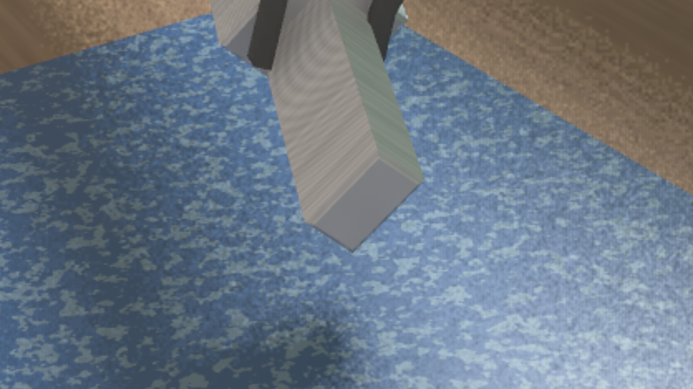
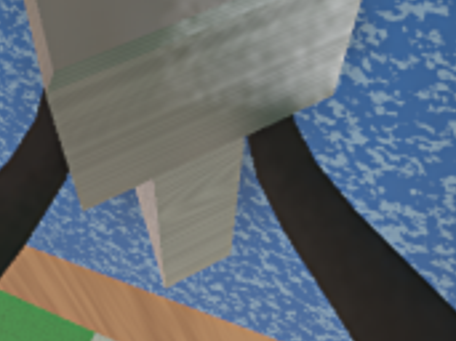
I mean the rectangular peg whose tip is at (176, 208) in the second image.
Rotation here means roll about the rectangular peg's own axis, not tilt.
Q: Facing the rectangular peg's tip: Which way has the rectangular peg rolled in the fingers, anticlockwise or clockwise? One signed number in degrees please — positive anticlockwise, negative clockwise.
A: -22.5
